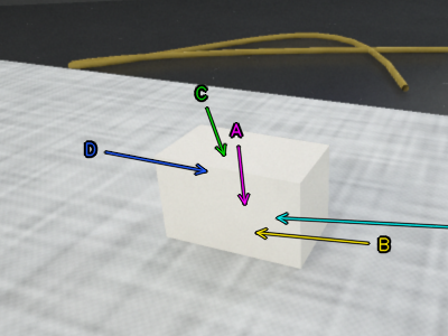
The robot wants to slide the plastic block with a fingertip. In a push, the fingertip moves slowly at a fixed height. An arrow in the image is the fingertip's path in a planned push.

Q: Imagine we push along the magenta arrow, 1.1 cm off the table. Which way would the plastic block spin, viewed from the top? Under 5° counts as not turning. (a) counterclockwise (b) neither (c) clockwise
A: a
